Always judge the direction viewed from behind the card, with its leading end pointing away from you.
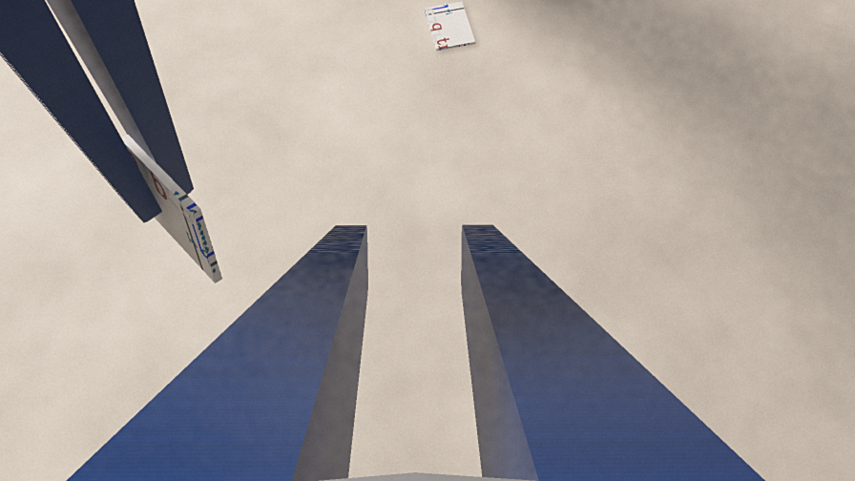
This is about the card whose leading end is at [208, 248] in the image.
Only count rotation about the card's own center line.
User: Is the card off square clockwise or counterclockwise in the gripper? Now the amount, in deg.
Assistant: Counterclockwise, 7.2°
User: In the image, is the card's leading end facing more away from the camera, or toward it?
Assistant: Toward
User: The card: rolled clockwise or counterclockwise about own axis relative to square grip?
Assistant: Counterclockwise
